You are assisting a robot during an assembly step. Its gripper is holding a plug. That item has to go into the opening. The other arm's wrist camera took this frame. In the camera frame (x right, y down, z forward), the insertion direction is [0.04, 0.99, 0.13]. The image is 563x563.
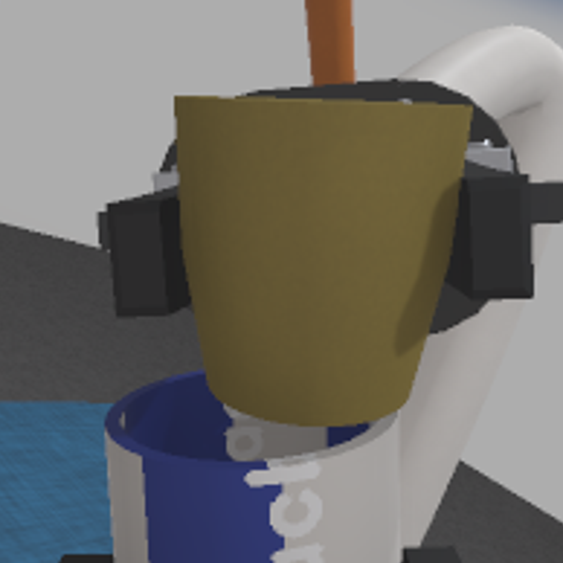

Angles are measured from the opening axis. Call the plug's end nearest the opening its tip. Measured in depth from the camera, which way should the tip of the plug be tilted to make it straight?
Toward the camera
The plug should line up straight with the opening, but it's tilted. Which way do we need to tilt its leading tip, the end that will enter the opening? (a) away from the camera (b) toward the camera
b
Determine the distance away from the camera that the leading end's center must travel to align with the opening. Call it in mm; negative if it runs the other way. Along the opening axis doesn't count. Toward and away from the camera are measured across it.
-1
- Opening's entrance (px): (251, 406)
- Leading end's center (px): (308, 379)
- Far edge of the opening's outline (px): (254, 368)
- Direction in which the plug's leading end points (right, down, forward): [-0.03, 0.97, 0.22]
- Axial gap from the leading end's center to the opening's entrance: 3 mm
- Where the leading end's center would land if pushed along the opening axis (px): (308, 400)
